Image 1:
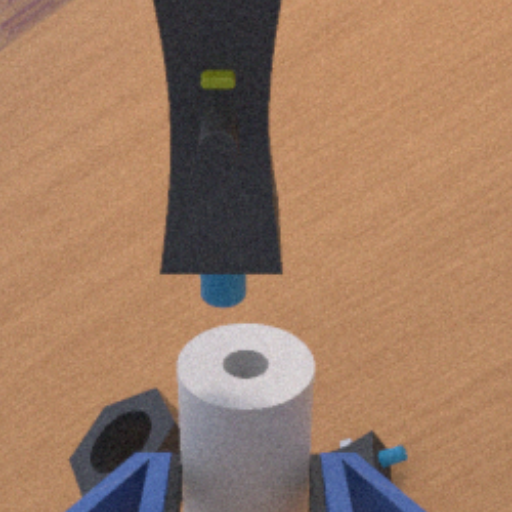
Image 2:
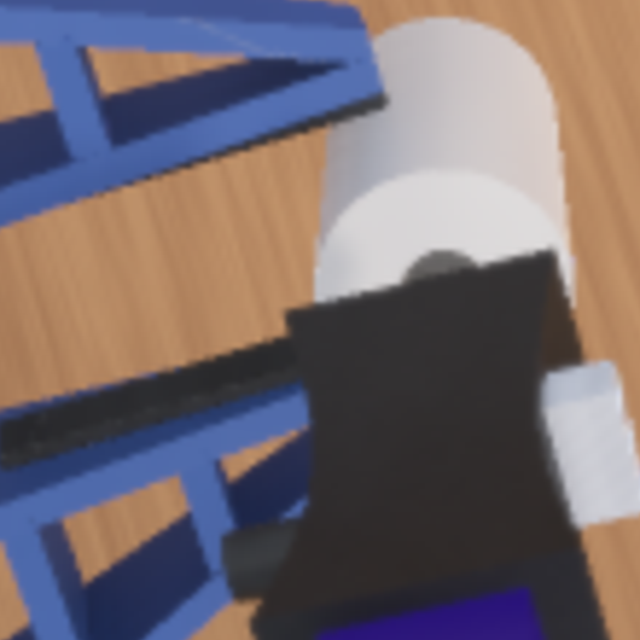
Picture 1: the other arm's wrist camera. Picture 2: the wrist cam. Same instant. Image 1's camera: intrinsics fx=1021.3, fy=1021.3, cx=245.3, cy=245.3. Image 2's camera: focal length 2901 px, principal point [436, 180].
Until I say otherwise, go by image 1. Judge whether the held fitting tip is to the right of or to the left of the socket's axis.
Left
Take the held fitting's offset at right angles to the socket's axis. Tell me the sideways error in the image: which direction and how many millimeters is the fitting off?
Left, 2 mm
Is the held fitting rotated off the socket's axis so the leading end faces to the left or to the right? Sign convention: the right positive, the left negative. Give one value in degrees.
0
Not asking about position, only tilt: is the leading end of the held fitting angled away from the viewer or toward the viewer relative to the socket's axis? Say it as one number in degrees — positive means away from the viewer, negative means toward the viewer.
0
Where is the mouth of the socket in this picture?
[245, 363]
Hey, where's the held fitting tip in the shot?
[223, 295]
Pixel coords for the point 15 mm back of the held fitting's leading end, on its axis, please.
[221, 159]
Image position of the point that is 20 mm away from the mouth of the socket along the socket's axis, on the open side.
[245, 192]
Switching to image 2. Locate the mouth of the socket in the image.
[444, 289]
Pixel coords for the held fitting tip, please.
[445, 316]
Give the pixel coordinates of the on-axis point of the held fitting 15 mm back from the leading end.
[447, 456]
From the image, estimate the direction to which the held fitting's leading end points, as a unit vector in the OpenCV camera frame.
[0.00, -0.39, 0.92]
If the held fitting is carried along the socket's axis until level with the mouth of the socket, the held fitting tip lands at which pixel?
[444, 251]
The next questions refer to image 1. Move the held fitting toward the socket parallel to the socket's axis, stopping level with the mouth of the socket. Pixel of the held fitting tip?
[224, 360]
